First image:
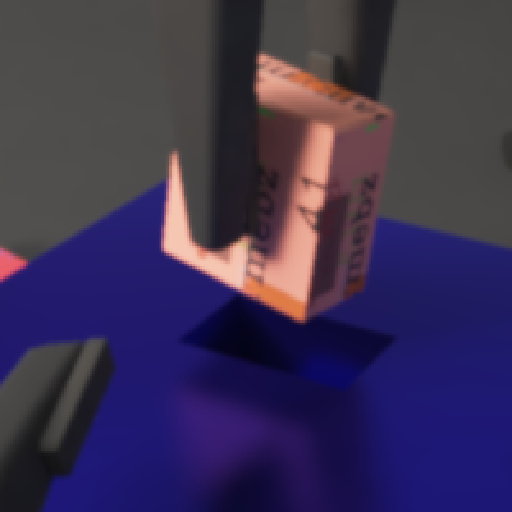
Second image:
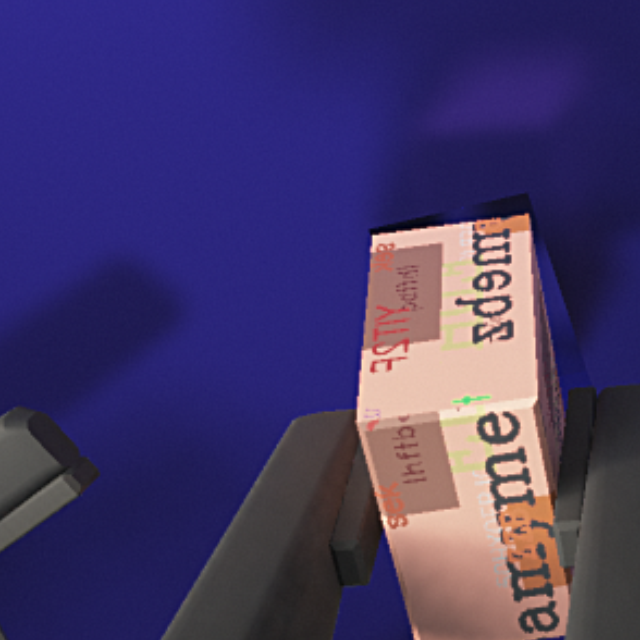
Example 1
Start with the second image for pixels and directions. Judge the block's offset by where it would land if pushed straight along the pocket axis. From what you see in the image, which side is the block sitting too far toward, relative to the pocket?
The left
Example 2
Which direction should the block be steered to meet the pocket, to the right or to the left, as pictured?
It should be steered to the right.
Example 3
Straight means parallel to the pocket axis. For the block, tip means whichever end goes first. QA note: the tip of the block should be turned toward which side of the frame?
Right
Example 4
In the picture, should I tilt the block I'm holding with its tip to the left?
No
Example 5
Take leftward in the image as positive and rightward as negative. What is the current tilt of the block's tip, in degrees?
8°
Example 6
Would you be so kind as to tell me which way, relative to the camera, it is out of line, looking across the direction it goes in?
Toward the camera
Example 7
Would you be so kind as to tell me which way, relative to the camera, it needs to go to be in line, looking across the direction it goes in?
Away from the camera
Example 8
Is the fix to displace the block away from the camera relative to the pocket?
Yes
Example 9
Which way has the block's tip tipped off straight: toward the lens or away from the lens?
Toward the lens, by 4°.
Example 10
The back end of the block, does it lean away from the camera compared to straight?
Yes
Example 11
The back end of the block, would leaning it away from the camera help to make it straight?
No
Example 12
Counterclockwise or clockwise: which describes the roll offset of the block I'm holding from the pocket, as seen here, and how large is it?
Clockwise, 8°.
